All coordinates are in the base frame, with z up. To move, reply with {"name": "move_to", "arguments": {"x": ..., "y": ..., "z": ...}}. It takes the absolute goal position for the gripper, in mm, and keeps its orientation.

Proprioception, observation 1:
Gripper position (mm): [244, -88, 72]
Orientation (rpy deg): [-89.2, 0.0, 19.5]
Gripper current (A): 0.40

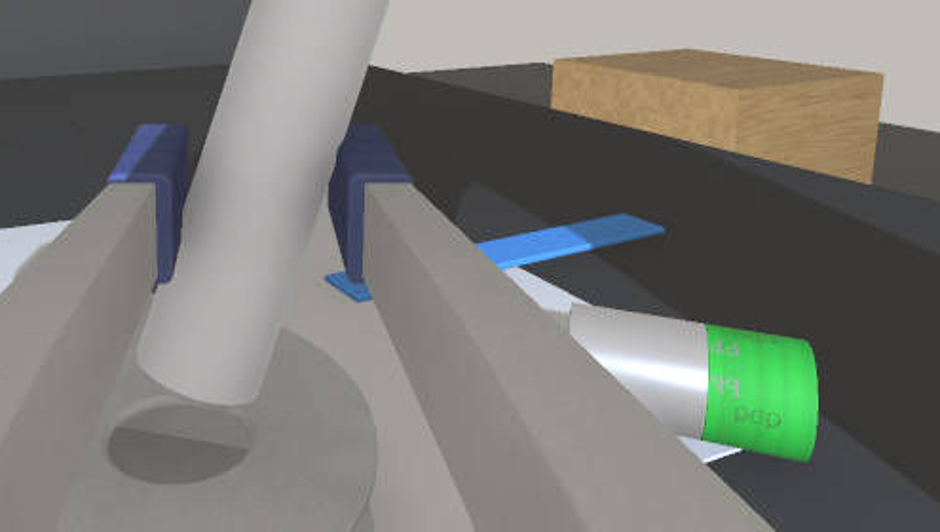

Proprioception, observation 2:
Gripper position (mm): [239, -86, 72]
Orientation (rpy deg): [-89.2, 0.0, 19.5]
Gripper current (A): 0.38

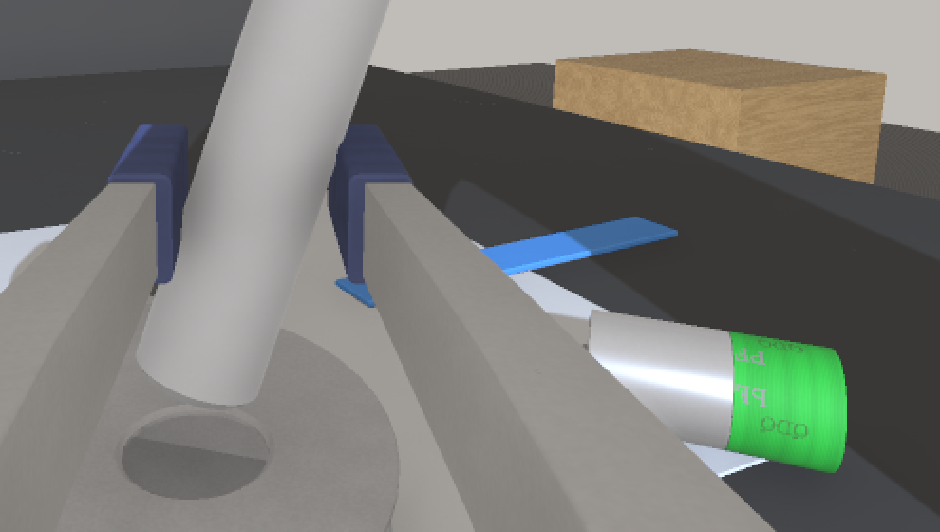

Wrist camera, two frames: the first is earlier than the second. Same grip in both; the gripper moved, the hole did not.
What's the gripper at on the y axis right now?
-86

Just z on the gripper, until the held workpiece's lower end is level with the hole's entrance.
{"name": "move_to", "arguments": {"x": 239, "y": -86, "z": 57}}

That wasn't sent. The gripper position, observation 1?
[244, -88, 72]

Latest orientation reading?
[-89.2, 0.0, 19.5]
